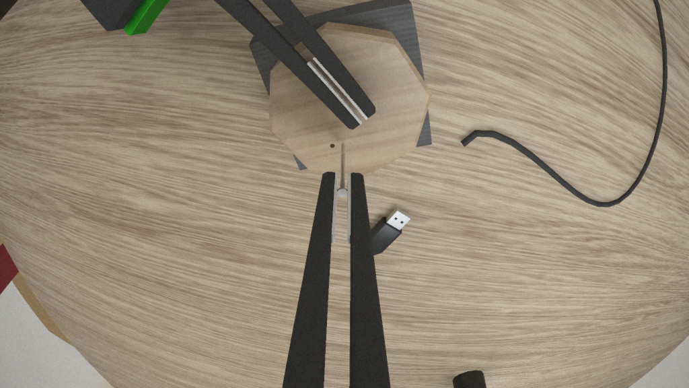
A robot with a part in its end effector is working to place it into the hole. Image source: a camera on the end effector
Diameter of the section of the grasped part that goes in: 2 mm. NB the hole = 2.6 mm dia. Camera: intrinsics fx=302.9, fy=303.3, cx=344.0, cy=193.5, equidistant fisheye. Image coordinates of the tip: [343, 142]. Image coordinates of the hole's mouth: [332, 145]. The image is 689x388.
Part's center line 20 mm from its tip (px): [342, 166]
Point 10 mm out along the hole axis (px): [331, 156]
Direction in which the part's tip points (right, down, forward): [0.01, -0.66, 0.75]
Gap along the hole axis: 1.3 mm
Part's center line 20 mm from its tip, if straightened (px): [342, 165]
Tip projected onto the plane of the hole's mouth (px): [343, 141]
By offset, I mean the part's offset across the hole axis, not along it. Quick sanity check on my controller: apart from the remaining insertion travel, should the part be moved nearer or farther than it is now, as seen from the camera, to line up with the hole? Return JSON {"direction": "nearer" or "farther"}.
{"direction": "farther"}
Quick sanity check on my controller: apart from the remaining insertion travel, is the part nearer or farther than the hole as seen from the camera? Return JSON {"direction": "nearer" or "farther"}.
{"direction": "nearer"}
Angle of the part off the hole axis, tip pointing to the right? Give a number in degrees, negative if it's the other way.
0
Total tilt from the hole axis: 0°
